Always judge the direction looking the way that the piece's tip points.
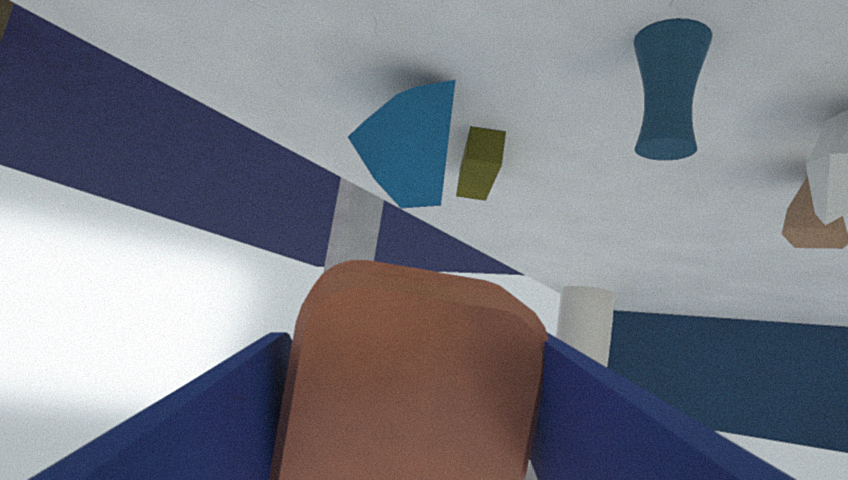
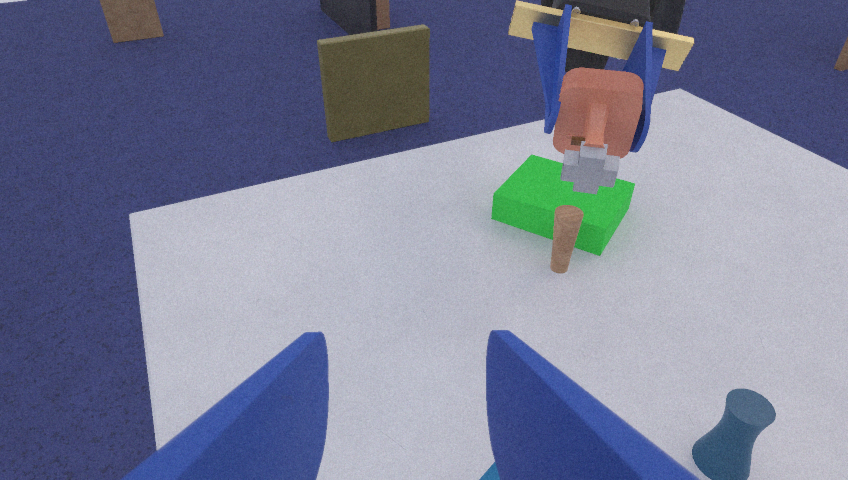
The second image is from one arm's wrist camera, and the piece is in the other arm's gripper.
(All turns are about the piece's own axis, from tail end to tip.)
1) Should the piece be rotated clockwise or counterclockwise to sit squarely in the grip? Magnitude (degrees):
10.5° counterclockwise
